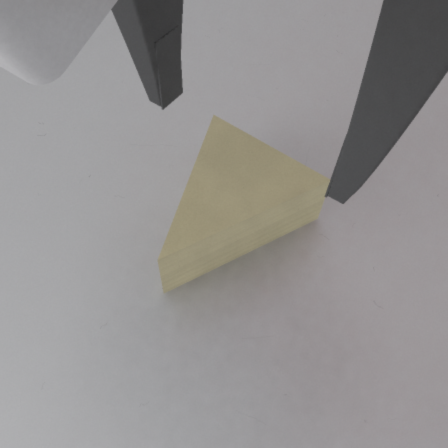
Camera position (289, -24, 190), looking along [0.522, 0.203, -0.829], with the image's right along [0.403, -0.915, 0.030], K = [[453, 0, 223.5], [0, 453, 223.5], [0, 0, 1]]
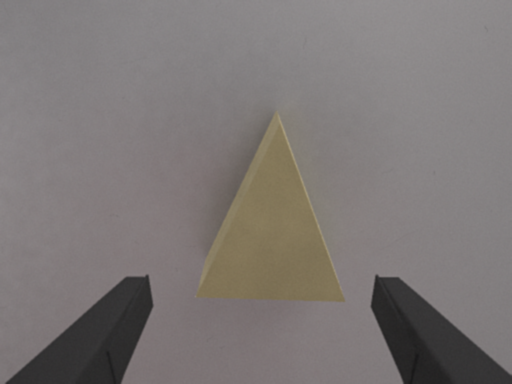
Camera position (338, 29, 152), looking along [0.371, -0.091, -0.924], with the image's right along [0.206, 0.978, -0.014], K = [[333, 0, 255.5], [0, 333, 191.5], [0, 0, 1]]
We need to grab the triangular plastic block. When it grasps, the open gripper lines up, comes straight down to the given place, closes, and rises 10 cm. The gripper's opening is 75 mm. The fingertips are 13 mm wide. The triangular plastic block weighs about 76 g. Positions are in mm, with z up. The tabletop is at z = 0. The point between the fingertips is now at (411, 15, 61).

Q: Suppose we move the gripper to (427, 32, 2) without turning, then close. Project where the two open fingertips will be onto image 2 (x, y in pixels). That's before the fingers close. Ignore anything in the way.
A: (227, 235) and (373, 235)

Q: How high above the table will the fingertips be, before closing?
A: 2 mm

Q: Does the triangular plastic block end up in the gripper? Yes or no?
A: No

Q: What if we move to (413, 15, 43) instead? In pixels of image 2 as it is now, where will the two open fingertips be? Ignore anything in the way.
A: (166, 265) and (358, 265)

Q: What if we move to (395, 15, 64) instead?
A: (131, 257) and (372, 257)

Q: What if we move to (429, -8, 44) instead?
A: (126, 309) and (308, 309)

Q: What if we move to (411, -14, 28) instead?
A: (110, 252) and (282, 252)

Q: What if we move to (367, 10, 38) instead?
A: (119, 152) and (331, 151)

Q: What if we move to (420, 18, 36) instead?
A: (184, 266) and (364, 267)

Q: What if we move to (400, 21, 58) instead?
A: (161, 257) and (387, 257)
